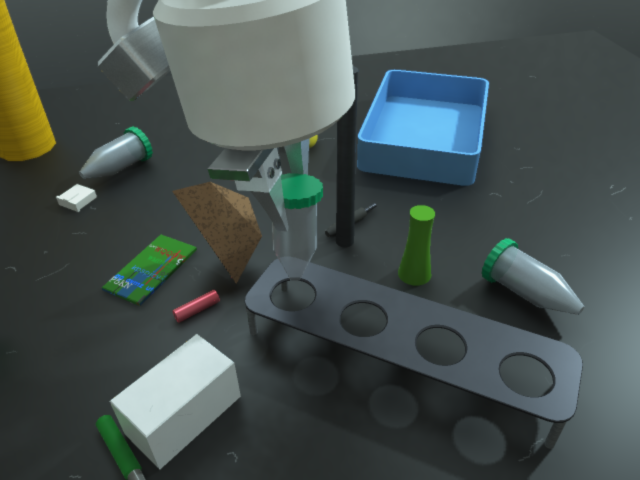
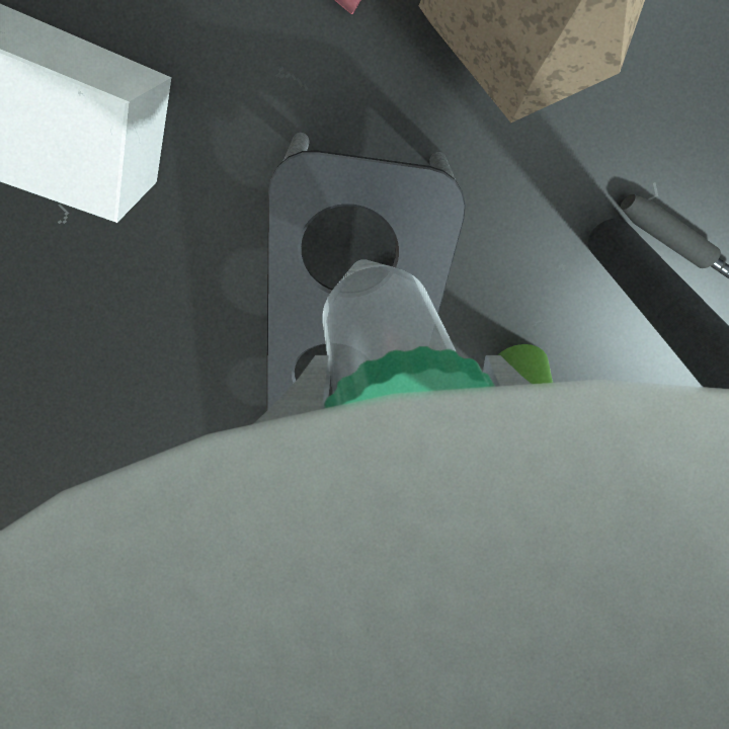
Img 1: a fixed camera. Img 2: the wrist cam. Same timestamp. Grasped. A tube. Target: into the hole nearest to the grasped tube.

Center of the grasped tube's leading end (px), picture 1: [295, 278]
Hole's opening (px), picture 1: [293, 293]
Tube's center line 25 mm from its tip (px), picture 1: [294, 243]
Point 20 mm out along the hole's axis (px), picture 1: [291, 270]
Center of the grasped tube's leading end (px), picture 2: [362, 270]
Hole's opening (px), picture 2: [348, 253]
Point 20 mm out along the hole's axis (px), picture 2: [346, 289]
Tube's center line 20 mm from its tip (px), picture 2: [375, 309]
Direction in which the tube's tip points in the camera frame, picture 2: [-0.15, -0.61, 0.78]
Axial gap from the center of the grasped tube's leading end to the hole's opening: 9.3 mm
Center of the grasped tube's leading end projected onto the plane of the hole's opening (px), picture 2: [363, 254]
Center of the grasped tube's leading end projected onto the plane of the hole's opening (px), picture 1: [295, 289]
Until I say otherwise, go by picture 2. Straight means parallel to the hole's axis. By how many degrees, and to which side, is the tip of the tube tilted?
8° to the left
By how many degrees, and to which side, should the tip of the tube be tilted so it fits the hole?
8° to the right
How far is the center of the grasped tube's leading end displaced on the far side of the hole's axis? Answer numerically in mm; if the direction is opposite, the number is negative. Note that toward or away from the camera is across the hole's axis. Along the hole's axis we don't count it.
0.1
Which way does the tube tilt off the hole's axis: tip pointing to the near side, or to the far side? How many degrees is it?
1° to the far side
